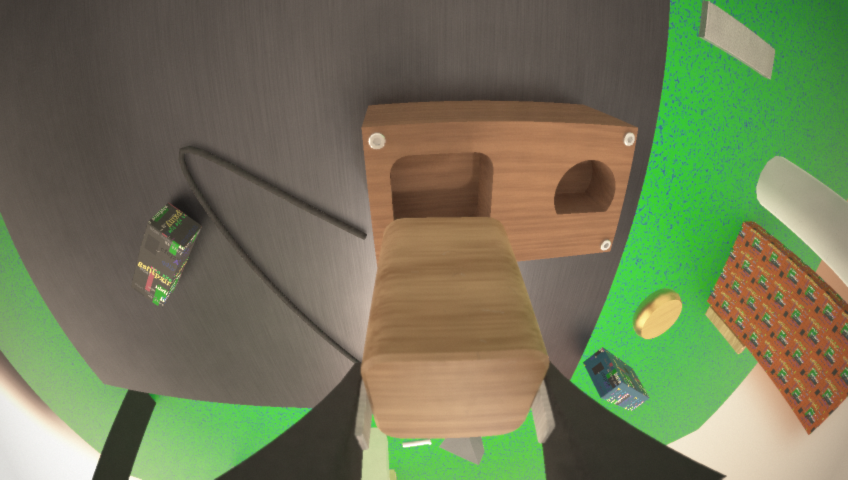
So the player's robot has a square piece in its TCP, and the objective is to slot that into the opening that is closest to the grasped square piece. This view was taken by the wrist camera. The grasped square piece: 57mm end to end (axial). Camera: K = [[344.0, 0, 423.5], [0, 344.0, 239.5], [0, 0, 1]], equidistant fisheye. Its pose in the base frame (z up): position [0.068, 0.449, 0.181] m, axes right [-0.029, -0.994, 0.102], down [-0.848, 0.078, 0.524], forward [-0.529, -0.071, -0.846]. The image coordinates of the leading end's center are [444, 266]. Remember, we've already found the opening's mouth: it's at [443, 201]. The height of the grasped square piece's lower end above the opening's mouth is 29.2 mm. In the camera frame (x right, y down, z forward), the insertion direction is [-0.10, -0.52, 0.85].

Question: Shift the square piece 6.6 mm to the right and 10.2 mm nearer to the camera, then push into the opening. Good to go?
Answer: No. Swing the square piece's rear end 6° to the right, pivoting on its leading end. Then make that move, and push it straight in.
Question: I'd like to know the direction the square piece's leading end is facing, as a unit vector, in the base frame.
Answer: [0.03, -0.10, -0.99]
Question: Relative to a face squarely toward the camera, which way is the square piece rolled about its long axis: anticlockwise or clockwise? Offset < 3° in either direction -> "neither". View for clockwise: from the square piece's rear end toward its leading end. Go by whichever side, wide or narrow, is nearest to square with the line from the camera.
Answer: Clockwise
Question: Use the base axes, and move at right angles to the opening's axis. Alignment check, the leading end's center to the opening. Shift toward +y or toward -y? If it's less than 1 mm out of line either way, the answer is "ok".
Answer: -y
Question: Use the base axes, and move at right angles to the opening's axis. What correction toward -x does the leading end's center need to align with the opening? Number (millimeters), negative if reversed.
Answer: -11.5
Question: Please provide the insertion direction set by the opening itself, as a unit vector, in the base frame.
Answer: [0.00, 0.00, -1.00]
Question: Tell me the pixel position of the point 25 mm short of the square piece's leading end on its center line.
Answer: [448, 315]
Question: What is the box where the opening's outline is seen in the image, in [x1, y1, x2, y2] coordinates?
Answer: [388, 151, 494, 248]
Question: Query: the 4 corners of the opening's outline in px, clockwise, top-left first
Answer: [388, 156], [494, 151], [488, 240], [395, 248]
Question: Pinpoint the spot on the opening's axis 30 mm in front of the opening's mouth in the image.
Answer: [456, 239]
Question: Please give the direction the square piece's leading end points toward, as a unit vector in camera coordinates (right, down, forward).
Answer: [0.00, -0.55, 0.83]
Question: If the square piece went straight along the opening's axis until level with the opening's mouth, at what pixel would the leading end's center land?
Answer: [434, 226]
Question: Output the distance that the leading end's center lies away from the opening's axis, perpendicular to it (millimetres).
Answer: 12.1
